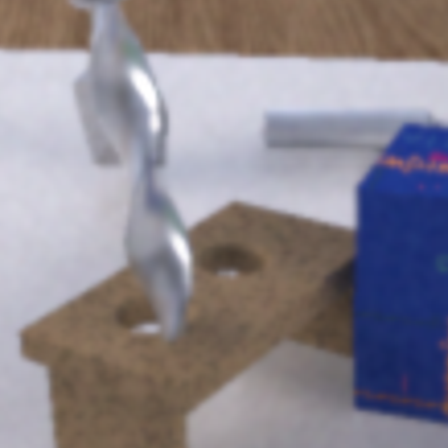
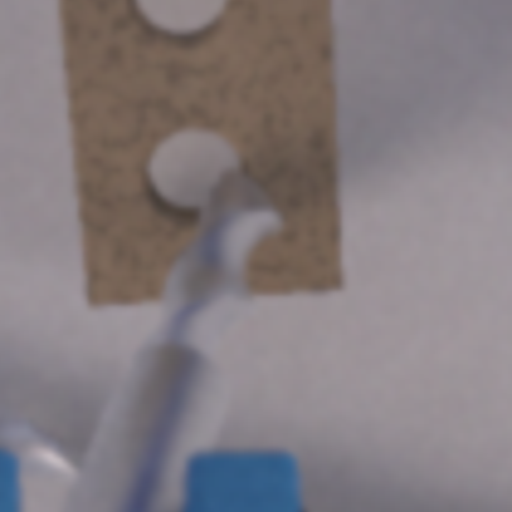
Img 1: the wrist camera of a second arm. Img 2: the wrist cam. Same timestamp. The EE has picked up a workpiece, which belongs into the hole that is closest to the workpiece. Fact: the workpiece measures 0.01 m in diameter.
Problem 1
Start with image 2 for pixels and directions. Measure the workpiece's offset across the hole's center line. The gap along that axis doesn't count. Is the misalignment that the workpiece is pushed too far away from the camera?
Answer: Yes
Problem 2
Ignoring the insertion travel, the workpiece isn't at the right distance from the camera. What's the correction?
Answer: Bring it closer to the camera.
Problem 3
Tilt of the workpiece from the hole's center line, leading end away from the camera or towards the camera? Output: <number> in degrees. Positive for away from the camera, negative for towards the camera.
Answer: -1
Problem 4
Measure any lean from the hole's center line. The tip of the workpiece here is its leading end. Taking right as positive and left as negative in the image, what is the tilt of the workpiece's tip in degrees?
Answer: 10°
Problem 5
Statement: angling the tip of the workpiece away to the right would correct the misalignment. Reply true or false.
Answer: false
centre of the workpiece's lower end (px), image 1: (173, 326)
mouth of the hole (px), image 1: (154, 312)
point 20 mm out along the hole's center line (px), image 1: (147, 197)
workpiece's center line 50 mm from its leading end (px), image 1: (106, 16)
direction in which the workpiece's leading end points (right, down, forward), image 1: [0.21, 0.95, 0.24]
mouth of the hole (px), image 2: (194, 177)
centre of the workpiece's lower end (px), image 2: (248, 201)
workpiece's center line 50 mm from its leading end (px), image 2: (180, 376)
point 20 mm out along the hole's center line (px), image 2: (195, 229)
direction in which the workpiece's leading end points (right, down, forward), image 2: [0.21, -0.37, 0.91]
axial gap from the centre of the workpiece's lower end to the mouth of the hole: 1 mm
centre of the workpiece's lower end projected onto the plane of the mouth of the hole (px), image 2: (248, 199)
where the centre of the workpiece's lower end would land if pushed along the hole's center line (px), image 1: (174, 330)
